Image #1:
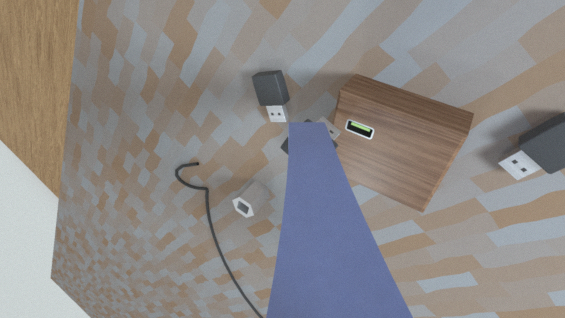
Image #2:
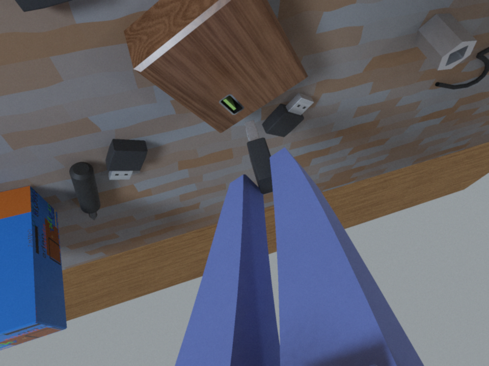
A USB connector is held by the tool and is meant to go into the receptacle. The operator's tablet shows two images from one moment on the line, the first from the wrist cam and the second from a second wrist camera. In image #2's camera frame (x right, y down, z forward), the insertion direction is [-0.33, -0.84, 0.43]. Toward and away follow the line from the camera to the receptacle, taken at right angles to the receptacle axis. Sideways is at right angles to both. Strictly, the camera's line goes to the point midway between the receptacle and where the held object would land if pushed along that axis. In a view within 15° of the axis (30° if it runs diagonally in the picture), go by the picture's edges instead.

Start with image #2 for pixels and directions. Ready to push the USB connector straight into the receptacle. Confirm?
Not yet. Swing the USB connector's back end 5 degrees to the right, pivoting on its leading end. Roll it 22 degrees anticlockwise, as seen from its back end. Move the USB connector 3.6 mm to the left and 12.4 mm nearer to the camera. Then slide it straight in.
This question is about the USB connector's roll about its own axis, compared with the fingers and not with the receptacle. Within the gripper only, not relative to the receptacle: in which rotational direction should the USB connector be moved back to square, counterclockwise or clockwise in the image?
Counterclockwise
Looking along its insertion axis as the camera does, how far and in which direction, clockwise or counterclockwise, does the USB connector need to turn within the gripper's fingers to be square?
It needs to turn 28° counterclockwise in the fingers.
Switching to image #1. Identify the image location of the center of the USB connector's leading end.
(329, 126)
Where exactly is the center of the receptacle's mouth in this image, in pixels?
(359, 129)
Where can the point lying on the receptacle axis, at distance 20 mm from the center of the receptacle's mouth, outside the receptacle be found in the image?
(343, 150)
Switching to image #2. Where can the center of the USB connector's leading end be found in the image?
(250, 127)
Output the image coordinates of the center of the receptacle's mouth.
(232, 104)
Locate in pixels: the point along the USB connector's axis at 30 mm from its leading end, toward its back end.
(267, 183)
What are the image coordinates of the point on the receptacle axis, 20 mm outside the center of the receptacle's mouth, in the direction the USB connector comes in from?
(246, 139)
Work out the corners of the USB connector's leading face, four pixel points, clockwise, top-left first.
(244, 122), (253, 119), (255, 133), (247, 135)
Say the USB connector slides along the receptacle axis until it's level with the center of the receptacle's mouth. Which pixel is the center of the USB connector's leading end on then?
(245, 116)
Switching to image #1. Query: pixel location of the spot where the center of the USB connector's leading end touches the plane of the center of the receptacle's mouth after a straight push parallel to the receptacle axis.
(335, 120)
